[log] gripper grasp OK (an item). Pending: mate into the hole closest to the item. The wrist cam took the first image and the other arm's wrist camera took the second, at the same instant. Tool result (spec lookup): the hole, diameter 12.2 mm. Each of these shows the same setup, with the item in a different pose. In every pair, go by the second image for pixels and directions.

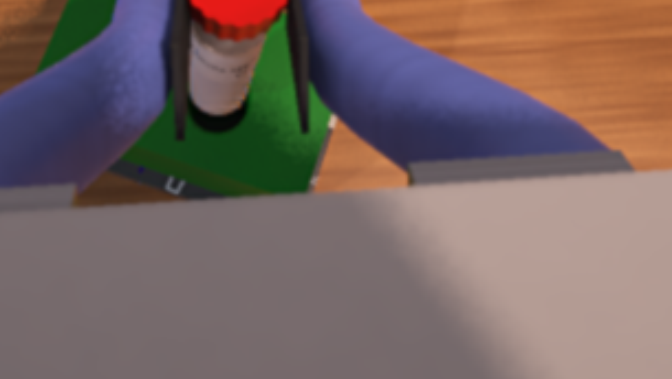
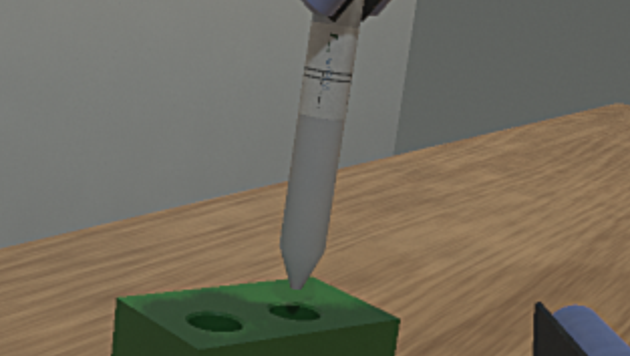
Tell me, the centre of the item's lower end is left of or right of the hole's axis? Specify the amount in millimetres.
0.4 mm left

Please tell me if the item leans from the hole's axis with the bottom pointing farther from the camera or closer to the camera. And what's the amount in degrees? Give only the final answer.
2° closer
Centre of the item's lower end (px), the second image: (296, 288)
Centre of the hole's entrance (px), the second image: (295, 310)
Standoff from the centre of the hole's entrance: 5.5 mm

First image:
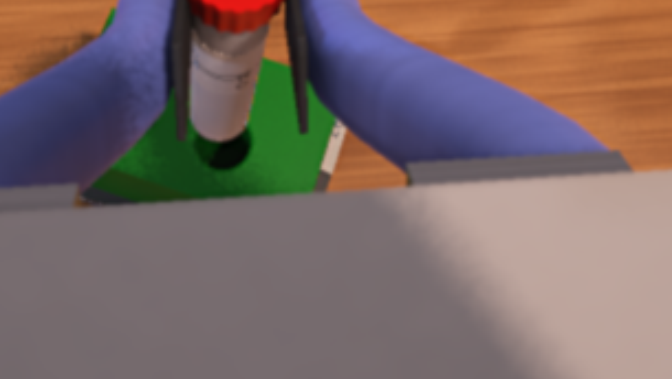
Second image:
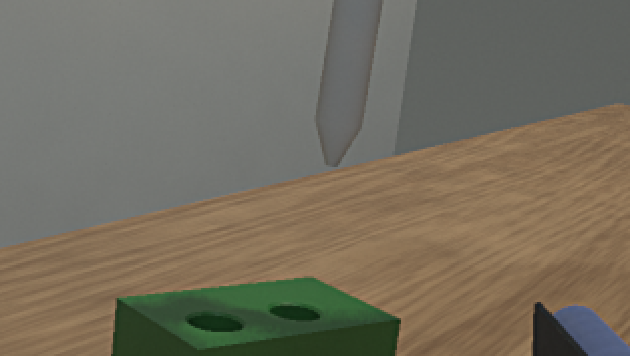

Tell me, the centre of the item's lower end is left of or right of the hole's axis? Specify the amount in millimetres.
3.9 mm right

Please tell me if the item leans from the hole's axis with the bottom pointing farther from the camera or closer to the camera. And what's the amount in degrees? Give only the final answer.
3° closer
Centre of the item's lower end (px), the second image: (331, 165)
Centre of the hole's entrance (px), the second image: (295, 310)
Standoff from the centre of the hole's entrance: 35.7 mm

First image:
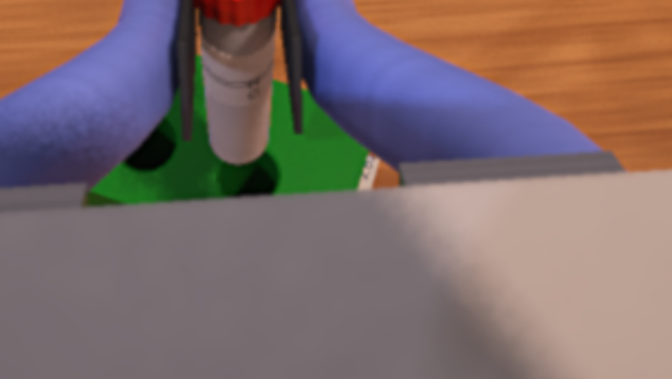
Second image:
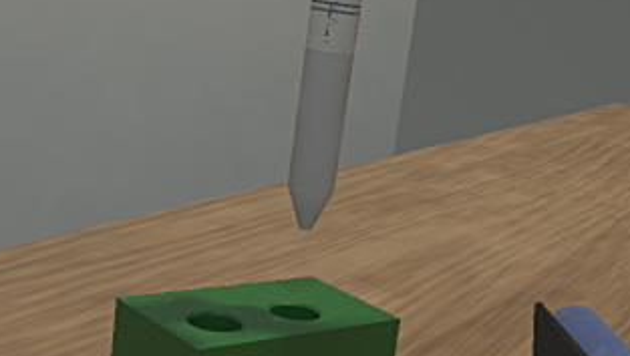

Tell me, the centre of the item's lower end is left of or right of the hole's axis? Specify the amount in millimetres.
0.1 mm left

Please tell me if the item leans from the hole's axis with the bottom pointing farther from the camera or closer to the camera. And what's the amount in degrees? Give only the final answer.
1° closer
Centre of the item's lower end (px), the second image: (305, 229)
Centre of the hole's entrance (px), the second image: (295, 310)
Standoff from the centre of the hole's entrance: 20.3 mm

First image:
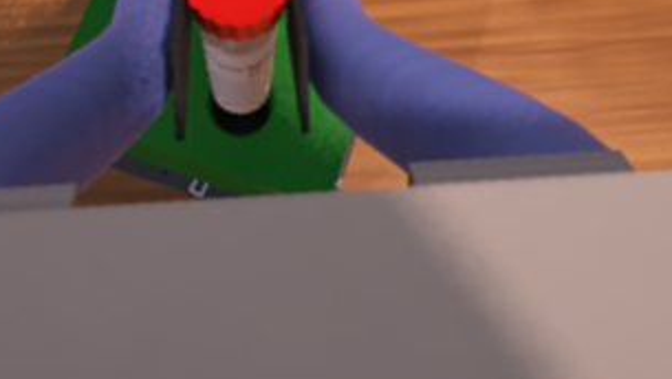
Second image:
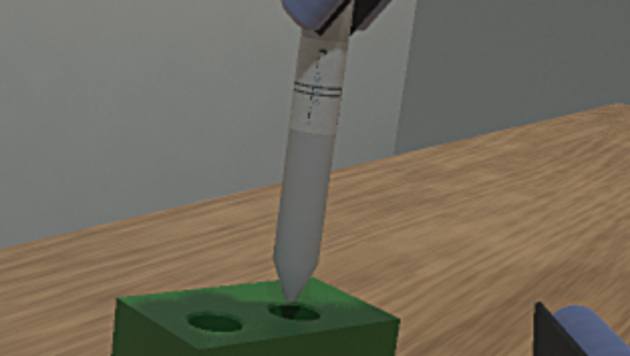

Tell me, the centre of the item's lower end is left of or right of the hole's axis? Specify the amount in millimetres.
1.4 mm left

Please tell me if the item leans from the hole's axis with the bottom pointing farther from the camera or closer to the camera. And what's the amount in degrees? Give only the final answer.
0°
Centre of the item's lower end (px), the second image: (290, 300)
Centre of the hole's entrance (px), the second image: (295, 310)
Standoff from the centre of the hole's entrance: 2.2 mm
